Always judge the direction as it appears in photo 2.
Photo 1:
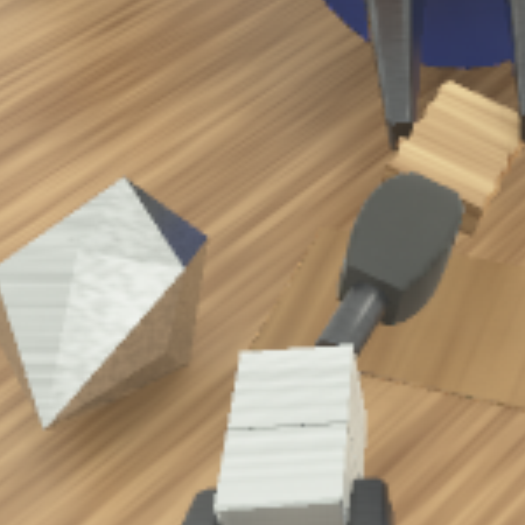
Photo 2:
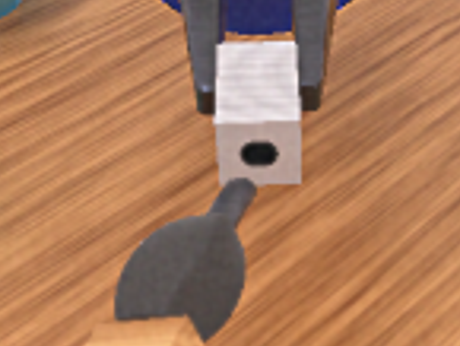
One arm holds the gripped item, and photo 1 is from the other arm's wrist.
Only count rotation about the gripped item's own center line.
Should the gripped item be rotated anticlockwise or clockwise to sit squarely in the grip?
Clockwise
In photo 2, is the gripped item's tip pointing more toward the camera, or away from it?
Away
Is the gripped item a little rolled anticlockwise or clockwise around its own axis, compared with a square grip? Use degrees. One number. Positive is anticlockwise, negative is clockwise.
21
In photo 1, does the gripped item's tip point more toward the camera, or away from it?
Toward
